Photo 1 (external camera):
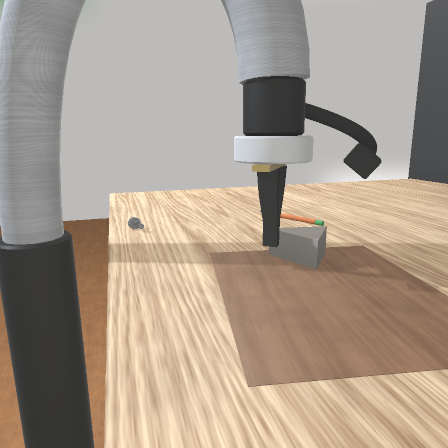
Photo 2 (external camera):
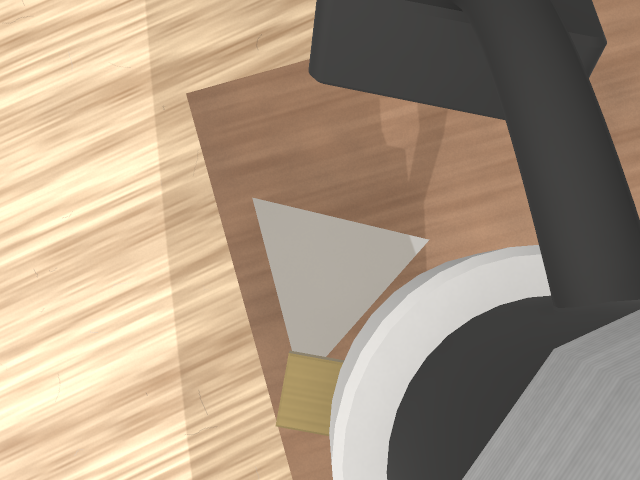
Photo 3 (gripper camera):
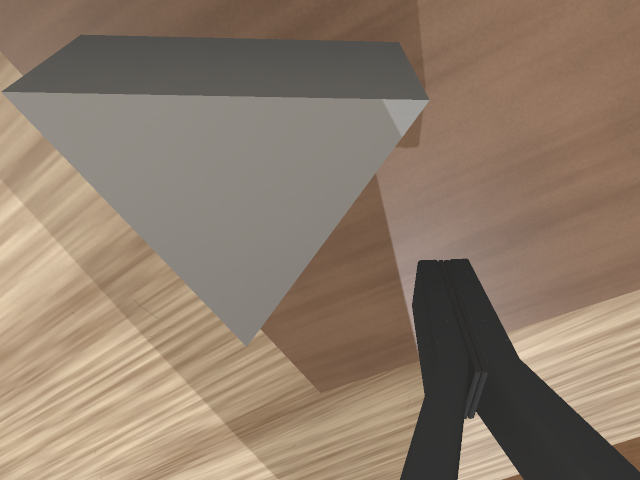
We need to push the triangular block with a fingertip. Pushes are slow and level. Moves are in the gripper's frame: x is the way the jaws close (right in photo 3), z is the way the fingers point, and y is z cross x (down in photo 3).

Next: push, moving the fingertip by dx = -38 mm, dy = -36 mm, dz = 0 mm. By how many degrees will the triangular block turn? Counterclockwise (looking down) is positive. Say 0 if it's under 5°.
32
